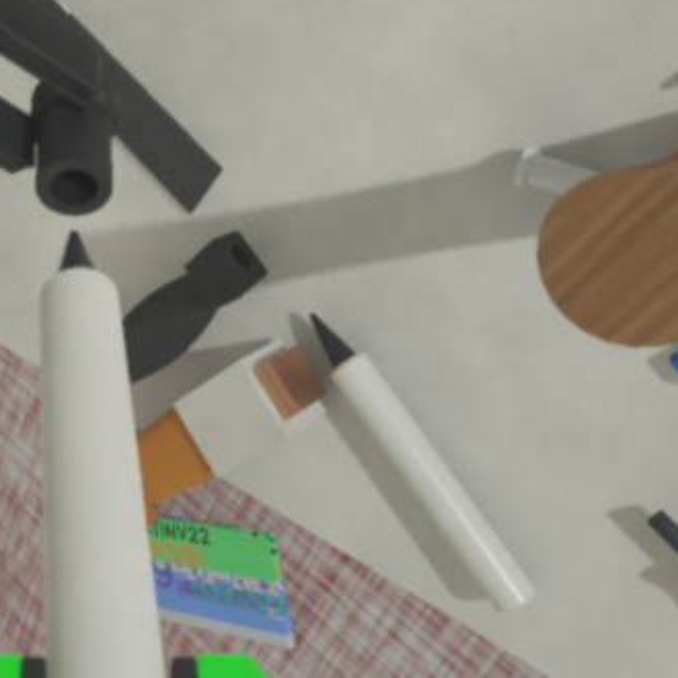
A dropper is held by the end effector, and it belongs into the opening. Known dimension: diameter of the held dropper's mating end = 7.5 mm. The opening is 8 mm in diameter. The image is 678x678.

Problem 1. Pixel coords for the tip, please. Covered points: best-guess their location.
[73, 233]
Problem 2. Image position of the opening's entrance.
[74, 188]
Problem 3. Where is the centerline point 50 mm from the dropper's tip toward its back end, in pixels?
[91, 482]
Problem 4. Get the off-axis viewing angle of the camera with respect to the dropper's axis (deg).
34°
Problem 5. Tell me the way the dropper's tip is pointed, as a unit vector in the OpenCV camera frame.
[-0.07, -0.57, 0.82]
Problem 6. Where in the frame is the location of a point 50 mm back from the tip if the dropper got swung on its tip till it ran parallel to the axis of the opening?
[70, 533]
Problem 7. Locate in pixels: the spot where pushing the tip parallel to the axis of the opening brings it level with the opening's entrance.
[74, 171]
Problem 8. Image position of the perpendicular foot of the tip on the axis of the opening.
[73, 250]
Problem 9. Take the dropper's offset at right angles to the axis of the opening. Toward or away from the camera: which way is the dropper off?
Toward the camera
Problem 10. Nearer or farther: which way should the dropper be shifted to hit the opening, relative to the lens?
Farther
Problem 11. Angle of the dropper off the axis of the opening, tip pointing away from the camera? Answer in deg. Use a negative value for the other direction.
+11
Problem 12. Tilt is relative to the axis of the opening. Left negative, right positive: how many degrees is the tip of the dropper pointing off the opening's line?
-3°
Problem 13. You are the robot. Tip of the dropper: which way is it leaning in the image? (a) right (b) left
b
